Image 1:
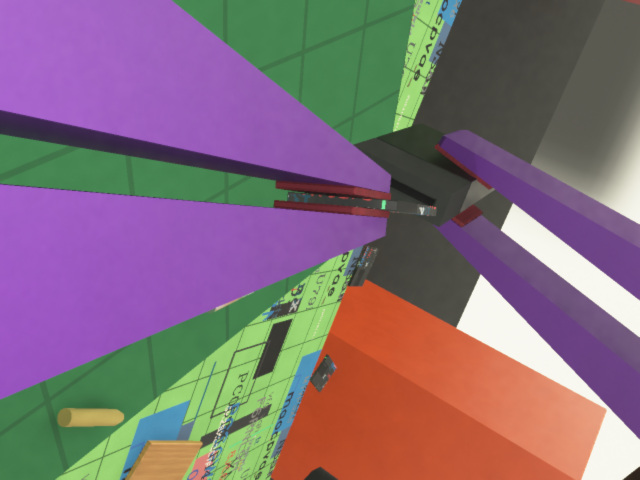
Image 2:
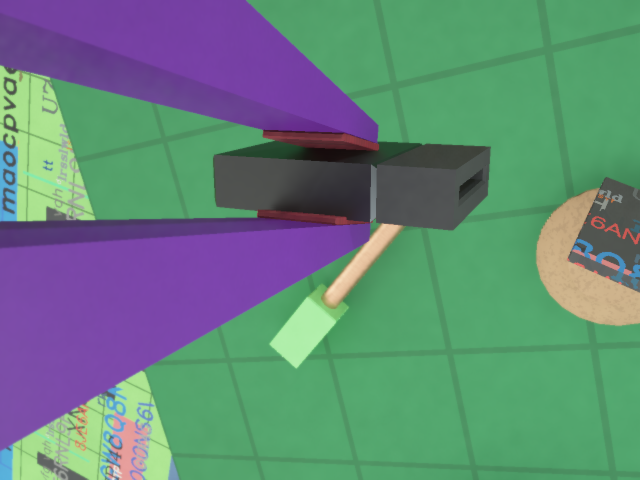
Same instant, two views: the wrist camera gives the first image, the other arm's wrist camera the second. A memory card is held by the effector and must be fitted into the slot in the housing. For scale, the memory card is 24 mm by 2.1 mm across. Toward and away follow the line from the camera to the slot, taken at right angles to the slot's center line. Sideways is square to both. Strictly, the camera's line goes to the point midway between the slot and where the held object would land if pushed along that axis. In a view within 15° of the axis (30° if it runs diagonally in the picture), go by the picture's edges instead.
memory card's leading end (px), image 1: (388, 207)
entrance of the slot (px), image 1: (394, 185)
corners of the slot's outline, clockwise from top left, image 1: (359, 163), (434, 200), (431, 208), (357, 170)
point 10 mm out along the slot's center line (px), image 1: (377, 192)
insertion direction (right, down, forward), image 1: [0.54, -0.27, 0.79]
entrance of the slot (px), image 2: (473, 184)
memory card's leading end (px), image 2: (587, 215)
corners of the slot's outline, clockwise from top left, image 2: (460, 189), (486, 168), (485, 179), (459, 203)
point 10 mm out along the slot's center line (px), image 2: (529, 188)
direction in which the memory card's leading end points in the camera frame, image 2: [-0.85, -0.42, 0.33]
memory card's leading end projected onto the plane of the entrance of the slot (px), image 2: (464, 205)
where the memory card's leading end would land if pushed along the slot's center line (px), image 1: (422, 189)
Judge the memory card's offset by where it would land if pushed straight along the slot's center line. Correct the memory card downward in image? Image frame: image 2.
No
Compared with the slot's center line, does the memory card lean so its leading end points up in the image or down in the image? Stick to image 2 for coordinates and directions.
up
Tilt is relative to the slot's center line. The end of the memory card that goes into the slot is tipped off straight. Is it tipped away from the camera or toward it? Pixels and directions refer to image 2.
toward
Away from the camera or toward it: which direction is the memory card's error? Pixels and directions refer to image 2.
Toward the camera.
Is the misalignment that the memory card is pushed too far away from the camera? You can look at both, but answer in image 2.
No
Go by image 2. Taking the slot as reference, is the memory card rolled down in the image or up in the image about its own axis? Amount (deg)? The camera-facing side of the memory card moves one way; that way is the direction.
down, 21.2°
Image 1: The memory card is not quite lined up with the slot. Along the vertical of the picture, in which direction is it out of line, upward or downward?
Downward
